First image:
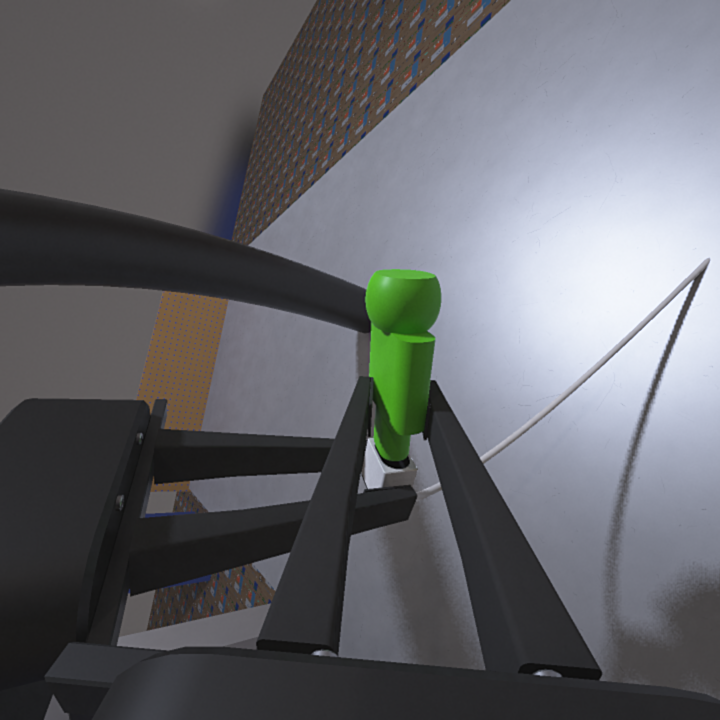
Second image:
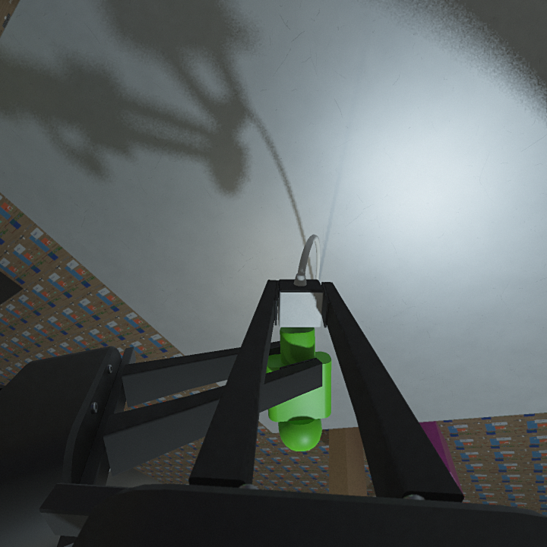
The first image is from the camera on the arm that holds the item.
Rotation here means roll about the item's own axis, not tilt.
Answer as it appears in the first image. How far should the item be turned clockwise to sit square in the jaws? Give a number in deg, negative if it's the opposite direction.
18
